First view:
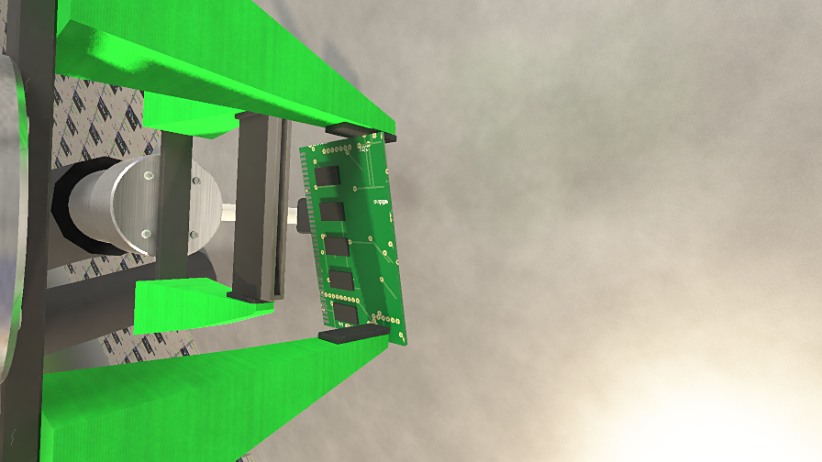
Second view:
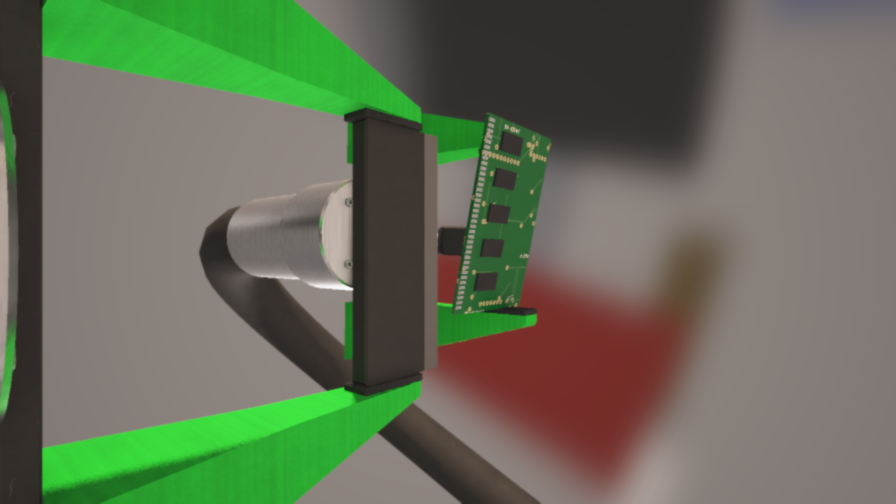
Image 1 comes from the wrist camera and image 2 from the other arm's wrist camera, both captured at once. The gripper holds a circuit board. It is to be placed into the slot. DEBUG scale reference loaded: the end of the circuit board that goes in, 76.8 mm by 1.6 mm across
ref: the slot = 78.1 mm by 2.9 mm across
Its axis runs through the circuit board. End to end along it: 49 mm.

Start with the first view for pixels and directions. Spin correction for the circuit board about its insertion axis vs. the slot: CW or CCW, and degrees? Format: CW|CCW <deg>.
CW 12
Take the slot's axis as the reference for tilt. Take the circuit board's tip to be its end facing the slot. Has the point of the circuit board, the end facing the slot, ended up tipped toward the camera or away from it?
Away from it
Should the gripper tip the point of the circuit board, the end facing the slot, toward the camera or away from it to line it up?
Toward the camera
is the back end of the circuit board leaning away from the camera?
no
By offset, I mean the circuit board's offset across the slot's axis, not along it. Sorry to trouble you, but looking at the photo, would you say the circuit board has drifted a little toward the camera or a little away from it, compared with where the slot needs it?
away
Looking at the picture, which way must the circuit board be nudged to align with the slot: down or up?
Up
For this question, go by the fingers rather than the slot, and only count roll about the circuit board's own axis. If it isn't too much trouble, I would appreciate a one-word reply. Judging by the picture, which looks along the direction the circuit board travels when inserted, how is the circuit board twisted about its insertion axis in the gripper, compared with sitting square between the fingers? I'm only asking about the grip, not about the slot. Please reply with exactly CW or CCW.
CCW
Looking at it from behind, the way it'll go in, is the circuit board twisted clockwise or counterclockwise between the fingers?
counterclockwise
